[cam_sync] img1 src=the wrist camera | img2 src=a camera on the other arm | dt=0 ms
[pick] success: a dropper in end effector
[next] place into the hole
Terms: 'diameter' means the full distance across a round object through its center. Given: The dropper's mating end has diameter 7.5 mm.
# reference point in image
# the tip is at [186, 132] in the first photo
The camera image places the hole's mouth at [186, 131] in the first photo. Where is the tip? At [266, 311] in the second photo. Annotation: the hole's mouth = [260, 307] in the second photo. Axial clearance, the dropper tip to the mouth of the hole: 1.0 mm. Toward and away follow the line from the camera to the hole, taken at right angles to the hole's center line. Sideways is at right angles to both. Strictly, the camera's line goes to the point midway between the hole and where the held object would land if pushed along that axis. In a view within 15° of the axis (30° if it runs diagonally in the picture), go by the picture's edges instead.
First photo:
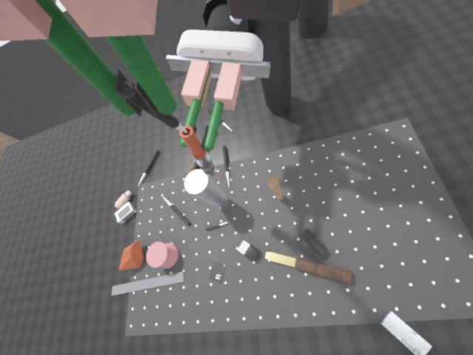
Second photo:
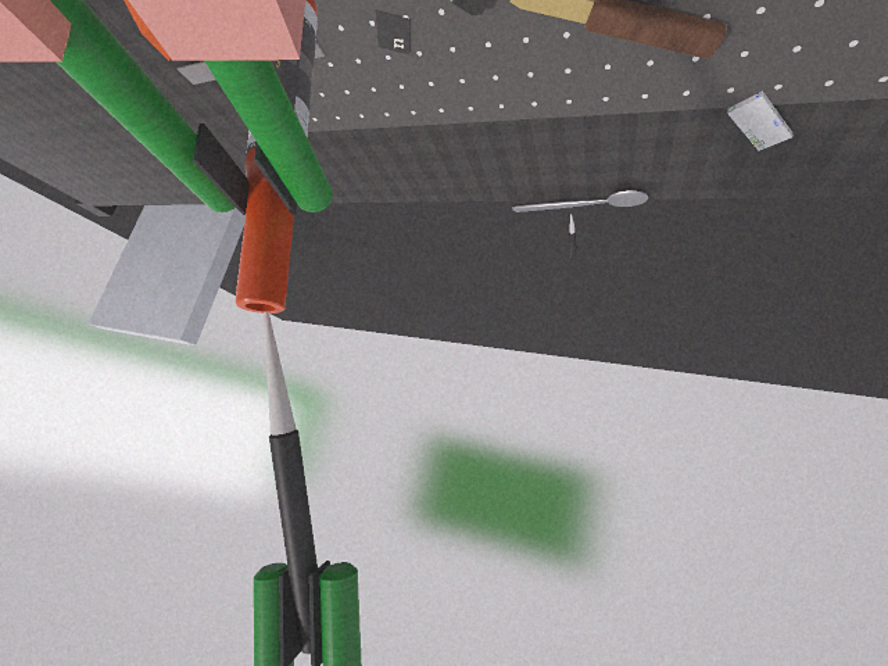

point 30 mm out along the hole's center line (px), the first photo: [175, 113]
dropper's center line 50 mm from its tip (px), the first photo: [168, 119]
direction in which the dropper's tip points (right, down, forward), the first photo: [0.05, -0.01, 1.00]
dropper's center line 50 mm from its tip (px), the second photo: [289, 472]
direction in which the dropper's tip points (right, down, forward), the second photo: [-0.11, -0.99, -0.08]
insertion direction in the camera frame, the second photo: [0.00, -0.97, 0.24]
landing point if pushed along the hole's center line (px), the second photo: [266, 308]
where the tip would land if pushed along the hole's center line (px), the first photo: [187, 132]
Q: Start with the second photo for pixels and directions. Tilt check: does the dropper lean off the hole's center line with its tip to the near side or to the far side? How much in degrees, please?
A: near side, 14°
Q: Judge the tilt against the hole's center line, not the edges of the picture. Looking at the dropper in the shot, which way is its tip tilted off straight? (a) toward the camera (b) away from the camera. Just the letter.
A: a
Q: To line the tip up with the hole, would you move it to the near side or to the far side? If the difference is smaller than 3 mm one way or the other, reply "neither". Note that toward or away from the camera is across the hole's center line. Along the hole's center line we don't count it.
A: neither
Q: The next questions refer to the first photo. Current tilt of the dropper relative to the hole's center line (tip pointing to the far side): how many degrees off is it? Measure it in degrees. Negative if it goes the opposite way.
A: 18
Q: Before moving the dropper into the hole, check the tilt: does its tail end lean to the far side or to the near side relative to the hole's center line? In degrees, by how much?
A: near side, 18°
